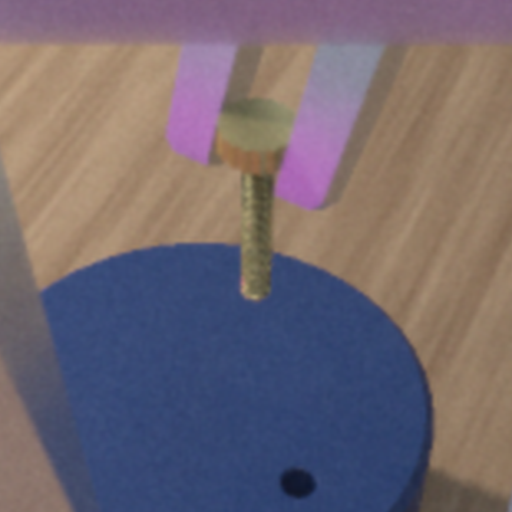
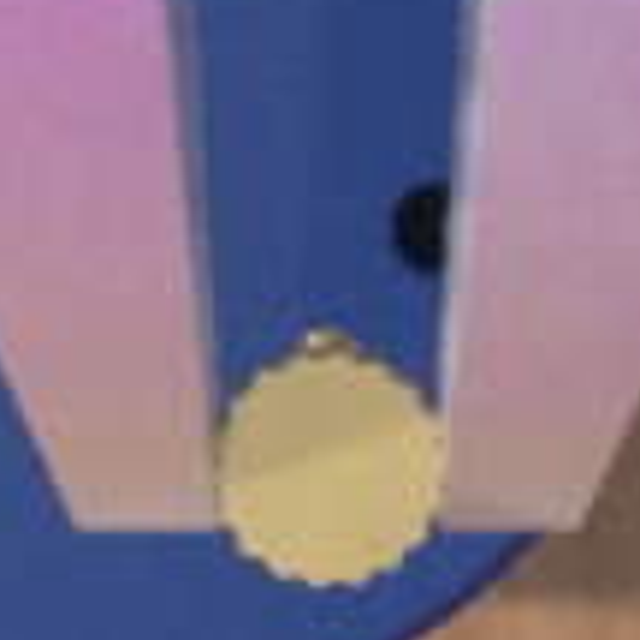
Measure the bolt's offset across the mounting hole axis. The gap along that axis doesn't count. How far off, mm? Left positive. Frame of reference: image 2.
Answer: 6.7 mm
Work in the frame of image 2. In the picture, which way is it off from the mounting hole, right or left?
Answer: left
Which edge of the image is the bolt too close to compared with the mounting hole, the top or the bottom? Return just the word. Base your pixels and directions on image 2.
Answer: bottom
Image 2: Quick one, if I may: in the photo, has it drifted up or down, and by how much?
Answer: Down, 2.4 mm
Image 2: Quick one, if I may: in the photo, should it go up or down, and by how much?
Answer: Up, 2.4 mm
